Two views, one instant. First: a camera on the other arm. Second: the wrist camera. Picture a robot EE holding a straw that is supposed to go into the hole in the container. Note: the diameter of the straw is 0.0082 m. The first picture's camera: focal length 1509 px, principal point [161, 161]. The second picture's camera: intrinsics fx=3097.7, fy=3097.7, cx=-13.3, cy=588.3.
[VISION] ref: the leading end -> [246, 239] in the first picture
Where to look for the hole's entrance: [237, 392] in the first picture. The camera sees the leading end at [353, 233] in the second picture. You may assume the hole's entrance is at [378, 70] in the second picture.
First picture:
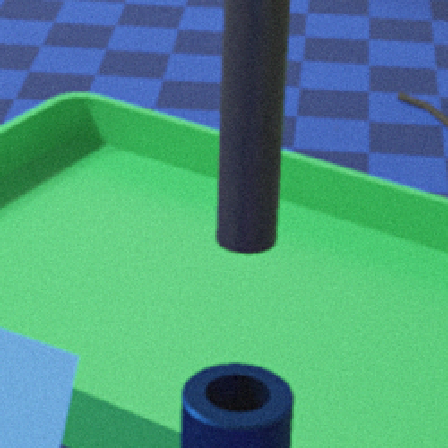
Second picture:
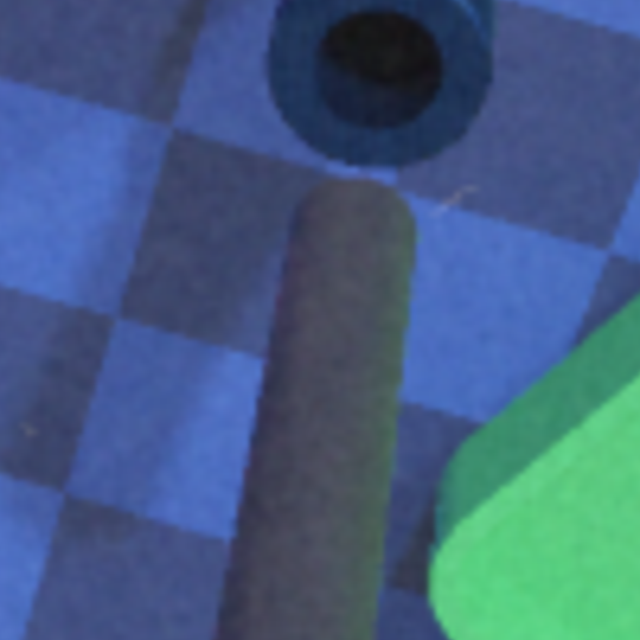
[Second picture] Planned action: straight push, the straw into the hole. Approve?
Yes. It's lined up and straight, so slide it straight in.
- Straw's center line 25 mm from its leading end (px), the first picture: [254, 65]
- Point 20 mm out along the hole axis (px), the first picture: [242, 270]
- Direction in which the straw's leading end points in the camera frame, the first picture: [-0.02, 0.89, 0.45]
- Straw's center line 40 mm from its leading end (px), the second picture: [303, 576]
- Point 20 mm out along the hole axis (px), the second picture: [359, 196]
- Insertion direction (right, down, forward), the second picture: [0.16, -0.55, 0.82]
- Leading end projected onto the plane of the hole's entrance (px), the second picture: [376, 73]
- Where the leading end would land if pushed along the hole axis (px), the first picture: [239, 393]
